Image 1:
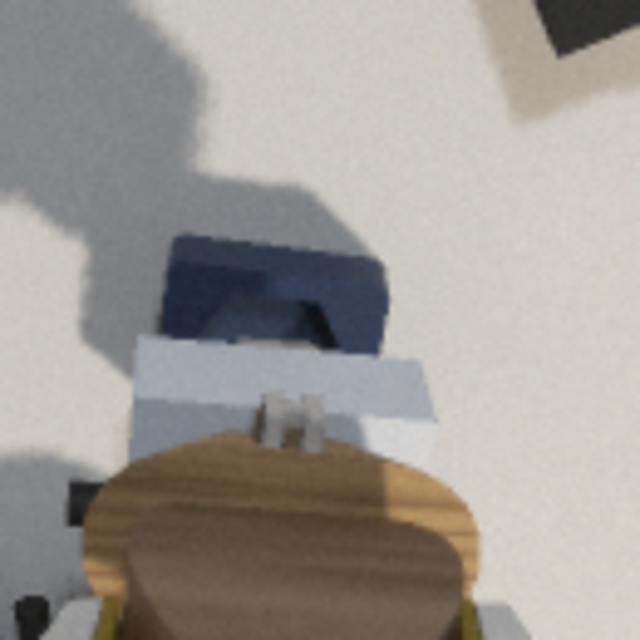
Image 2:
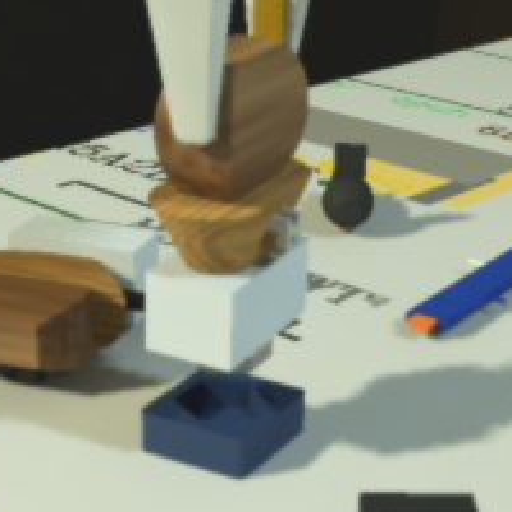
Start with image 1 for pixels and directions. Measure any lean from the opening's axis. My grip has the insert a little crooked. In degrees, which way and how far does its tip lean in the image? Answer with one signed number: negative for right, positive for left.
2°
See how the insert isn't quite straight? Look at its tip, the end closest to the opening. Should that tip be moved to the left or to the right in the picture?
Right
